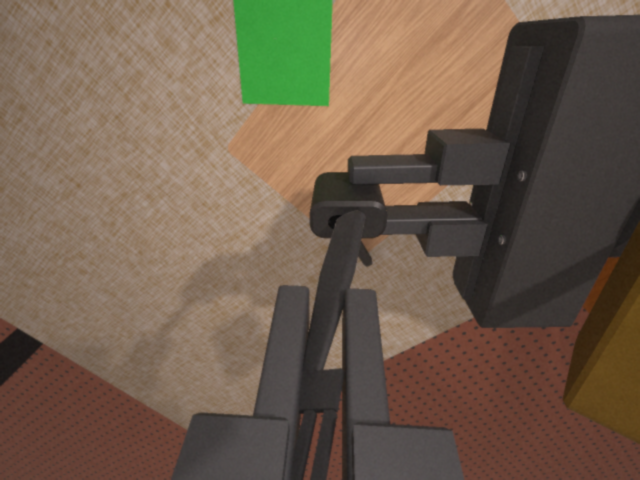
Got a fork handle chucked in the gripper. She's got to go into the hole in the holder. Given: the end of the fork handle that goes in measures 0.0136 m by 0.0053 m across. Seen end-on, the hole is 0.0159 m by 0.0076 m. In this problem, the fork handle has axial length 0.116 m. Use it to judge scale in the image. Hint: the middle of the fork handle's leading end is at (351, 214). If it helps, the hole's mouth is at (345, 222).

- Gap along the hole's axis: 0.9 mm
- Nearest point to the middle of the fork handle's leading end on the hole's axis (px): (345, 223)
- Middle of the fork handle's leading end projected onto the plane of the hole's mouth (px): (351, 213)
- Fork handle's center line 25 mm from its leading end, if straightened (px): (354, 244)
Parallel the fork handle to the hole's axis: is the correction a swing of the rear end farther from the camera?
No
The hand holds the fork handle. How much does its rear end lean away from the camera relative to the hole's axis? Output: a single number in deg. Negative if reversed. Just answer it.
4.8
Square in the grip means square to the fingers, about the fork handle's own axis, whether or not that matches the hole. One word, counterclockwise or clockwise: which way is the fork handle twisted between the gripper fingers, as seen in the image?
counterclockwise
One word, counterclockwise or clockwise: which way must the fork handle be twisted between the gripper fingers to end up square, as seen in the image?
clockwise
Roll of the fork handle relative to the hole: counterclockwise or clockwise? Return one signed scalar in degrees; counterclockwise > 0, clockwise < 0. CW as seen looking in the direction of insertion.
25.6
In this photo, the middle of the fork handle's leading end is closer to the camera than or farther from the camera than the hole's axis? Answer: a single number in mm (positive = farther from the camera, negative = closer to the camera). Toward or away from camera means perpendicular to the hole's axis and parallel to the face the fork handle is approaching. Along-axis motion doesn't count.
-4.3
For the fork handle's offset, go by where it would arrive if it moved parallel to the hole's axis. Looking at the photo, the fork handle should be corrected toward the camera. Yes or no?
No
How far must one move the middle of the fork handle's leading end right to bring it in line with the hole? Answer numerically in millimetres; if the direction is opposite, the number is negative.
-3.3
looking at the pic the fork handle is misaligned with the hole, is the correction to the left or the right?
to the left
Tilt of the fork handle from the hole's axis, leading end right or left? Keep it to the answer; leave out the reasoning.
Right
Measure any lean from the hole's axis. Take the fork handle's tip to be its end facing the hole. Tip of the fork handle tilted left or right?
Right
